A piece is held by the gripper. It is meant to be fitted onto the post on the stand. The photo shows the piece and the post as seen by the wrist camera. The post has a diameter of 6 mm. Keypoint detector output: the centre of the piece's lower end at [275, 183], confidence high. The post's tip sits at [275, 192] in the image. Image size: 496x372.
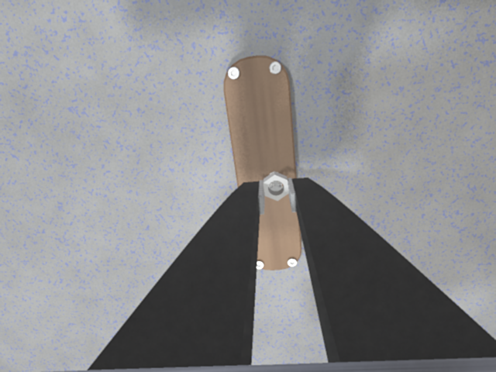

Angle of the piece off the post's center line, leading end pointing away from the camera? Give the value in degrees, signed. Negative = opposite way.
+3.2
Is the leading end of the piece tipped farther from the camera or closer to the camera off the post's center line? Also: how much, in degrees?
3.2° farther
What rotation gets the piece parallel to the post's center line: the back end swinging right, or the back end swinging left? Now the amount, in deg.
0.0°
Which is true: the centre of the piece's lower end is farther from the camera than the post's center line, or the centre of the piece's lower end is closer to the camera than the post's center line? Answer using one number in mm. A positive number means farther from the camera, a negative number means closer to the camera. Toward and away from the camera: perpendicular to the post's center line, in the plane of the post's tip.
-4
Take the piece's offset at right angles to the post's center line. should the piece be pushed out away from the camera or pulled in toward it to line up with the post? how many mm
pushed out away from the camera, 4 mm
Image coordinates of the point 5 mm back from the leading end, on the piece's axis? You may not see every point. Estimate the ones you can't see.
[276, 188]
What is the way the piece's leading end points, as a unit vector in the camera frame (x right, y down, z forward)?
[0.05, -0.33, 0.94]
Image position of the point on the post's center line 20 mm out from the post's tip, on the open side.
[277, 214]
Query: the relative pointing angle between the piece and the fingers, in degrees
2.3
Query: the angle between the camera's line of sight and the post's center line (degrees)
23.7
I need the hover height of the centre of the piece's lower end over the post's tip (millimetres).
0
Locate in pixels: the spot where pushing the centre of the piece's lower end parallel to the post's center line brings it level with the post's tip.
[275, 183]
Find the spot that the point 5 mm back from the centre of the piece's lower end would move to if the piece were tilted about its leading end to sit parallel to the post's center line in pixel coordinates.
[276, 188]
